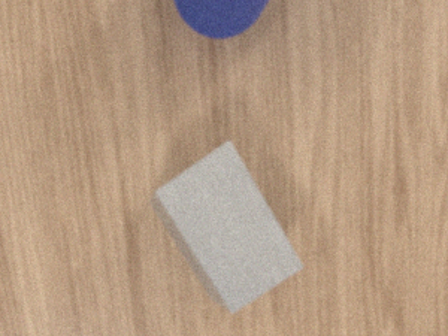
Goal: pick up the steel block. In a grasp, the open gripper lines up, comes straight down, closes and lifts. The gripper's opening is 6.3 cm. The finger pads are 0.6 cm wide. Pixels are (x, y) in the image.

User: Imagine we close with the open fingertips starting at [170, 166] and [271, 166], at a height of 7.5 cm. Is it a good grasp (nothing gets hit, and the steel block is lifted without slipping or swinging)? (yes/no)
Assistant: no
